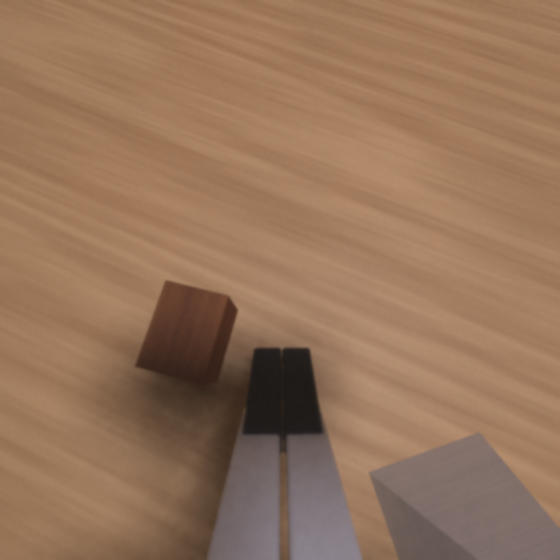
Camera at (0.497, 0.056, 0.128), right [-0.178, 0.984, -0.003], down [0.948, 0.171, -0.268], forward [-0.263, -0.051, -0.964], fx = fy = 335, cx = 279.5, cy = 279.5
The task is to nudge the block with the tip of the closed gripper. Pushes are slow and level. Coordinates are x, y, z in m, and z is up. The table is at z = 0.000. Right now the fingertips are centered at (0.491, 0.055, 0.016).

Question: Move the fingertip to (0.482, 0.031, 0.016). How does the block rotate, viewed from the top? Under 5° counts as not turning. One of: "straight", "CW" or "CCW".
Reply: CCW
